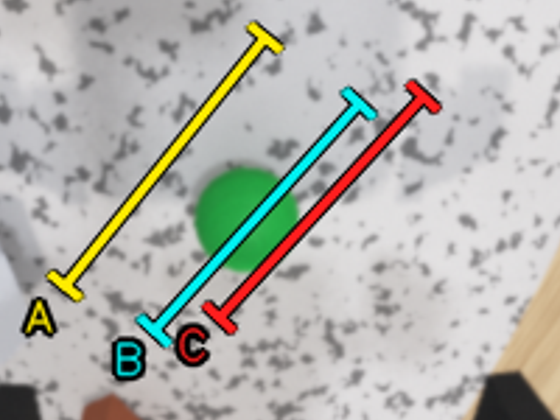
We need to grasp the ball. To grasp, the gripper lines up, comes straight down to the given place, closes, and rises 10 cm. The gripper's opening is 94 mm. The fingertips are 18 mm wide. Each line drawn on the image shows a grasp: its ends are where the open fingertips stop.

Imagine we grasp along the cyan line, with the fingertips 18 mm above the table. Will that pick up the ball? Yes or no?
Yes
